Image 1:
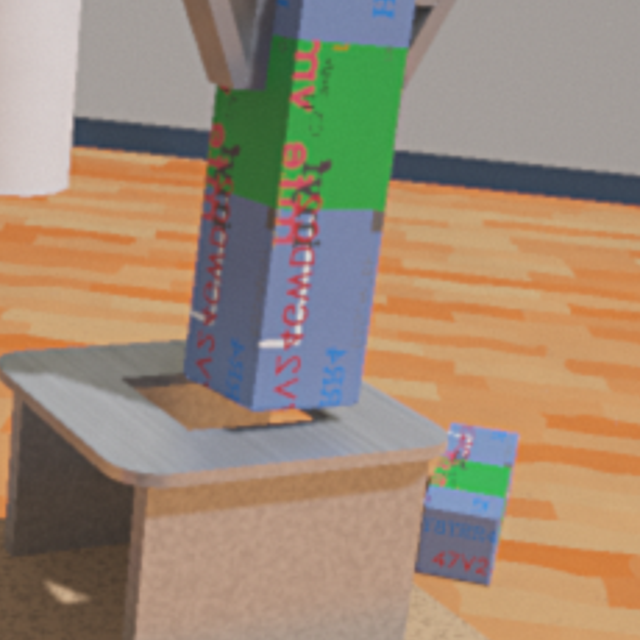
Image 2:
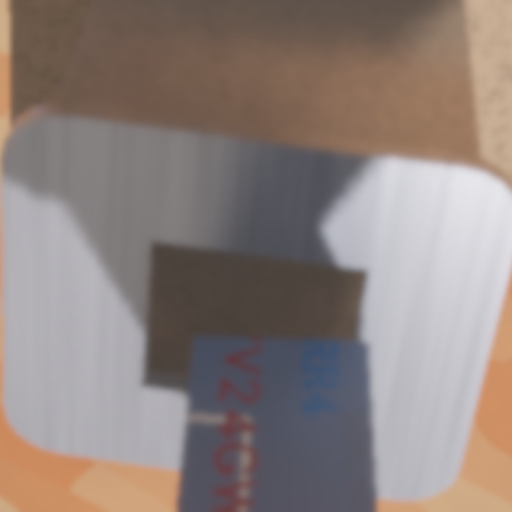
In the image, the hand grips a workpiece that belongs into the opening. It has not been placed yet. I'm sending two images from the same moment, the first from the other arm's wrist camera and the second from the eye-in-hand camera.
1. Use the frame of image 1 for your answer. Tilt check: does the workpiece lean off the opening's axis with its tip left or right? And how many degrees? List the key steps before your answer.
Tip at [269, 392]
30 mm back along its center line: [302, 132]
If it were straight, that would be at [296, 134]
The difference has a component of 5.7 px right
At about 9.08 px/mm, that's 5.7 / 9.08 = 0.6 mm
Its rear end leans asin(0.6 / 30) = 1° that way, so its tip points left
Final answer: 1° left

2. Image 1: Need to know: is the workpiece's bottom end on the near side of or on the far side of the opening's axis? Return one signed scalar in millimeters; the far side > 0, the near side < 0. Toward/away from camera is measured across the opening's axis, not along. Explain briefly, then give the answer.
Image 1: tip at [269, 392], opening at [223, 397]
Image 2: tip at [280, 395], opening at [250, 331]
Let g be the gap along the axis, d the offset away from image 1's camera, and s the offset to the right in image 1
s ≈ 5.2 mm
In image 1 it looks 1.1 mm out along the axis: 0.95 g + 0.32 d = 1.1
In image 2 it looks 4.6 mm out along the axis: 0.79 g - 0.52 d + 0.31 s = 4.6
Solving: g = 2.0 mm, d = -2.6 mm
Final answer: -2.6

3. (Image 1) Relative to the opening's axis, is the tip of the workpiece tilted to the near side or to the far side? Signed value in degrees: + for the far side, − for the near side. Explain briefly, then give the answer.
If it were straight, the workpiece would be seen about 72° from end-on
It's seen about 76° from end-on
Its rear end leans 76 - 72 = 4° to the far side, so its tip points to the near side
Final answer: -4

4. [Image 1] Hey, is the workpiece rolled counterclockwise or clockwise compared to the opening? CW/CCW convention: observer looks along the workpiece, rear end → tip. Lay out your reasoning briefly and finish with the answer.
Across its tip, its midline runs from [219, 394] to [316, 389]
Matched to the opening, that would run from [217, 393] to [318, 391]
So it's rolled about 4° counterclockwise
Final answer: Counterclockwise
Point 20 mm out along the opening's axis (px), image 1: [239, 231]
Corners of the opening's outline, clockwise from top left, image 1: [119, 377], [253, 367], [330, 417], [188, 430]
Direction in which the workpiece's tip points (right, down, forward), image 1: [-0.11, 0.96, 0.24]
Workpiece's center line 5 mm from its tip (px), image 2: [278, 450]
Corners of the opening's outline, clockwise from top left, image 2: [150, 240], [369, 270], [343, 414], [141, 386]
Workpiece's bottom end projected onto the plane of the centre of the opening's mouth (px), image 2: [281, 373]
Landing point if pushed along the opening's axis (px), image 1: [267, 409]
